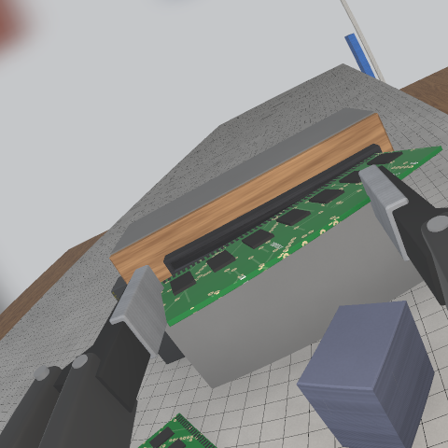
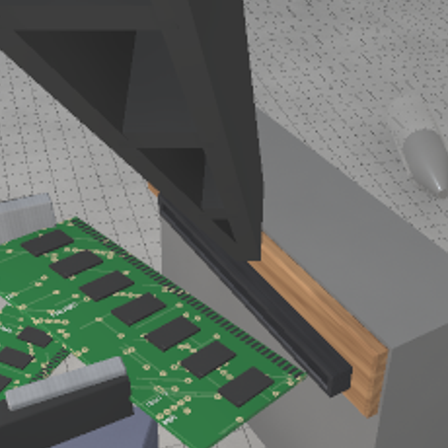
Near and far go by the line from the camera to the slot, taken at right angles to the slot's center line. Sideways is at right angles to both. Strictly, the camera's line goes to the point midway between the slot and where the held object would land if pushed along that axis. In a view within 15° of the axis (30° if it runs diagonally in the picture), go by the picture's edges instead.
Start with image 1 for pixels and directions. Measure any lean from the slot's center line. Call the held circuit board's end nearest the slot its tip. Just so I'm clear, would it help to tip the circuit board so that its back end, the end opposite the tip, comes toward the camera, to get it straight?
No
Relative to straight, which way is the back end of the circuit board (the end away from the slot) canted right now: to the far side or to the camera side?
Camera side
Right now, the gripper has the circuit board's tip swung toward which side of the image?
Left
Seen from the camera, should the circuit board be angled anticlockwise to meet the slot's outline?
Yes
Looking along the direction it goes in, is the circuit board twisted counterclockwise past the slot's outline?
No.
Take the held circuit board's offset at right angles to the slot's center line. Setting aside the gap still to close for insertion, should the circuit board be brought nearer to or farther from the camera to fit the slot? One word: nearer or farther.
farther
